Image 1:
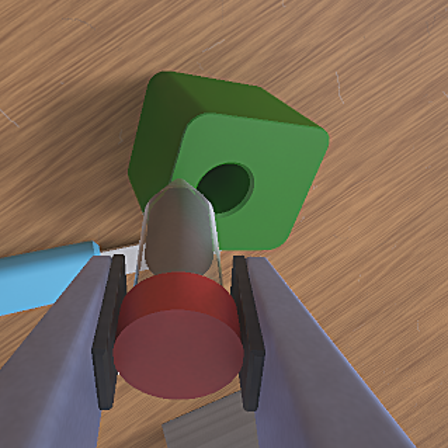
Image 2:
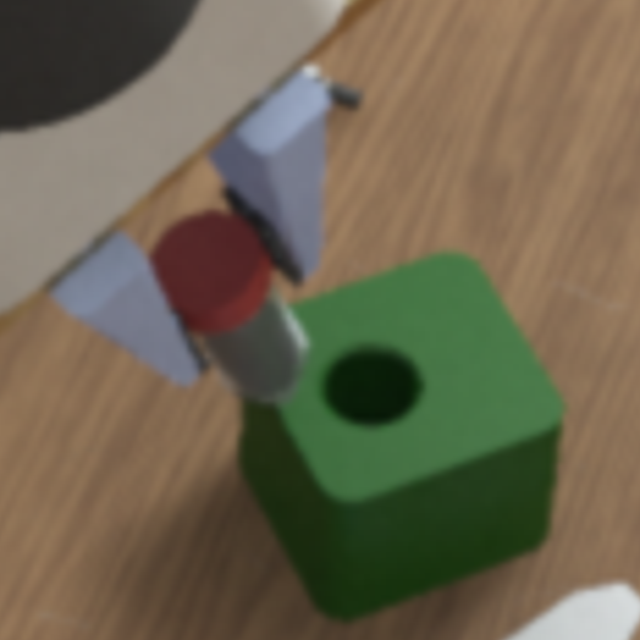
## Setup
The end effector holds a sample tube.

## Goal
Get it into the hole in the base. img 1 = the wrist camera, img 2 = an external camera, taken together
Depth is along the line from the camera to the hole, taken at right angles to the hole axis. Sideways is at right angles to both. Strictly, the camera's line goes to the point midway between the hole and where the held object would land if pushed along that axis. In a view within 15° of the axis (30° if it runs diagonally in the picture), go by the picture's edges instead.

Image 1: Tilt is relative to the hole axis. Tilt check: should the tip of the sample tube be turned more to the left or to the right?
left
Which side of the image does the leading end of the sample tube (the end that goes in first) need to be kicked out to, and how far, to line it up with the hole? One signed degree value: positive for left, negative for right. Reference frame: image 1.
14°
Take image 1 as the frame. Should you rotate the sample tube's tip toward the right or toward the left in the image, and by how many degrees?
Toward the left, 14°
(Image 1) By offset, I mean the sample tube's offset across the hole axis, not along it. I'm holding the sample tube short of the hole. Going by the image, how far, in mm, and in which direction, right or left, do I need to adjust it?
8.7 mm, right
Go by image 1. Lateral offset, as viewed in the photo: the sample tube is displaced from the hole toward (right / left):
Left
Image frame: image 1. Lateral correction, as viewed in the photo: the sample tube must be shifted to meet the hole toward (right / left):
Right
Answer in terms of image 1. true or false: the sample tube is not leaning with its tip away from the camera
false
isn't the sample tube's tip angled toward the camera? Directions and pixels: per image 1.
no
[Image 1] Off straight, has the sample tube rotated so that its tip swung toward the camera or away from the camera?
Away from the camera
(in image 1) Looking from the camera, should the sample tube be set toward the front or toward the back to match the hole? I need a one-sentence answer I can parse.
It should be set toward the back.
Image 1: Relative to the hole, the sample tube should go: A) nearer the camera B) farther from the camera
B
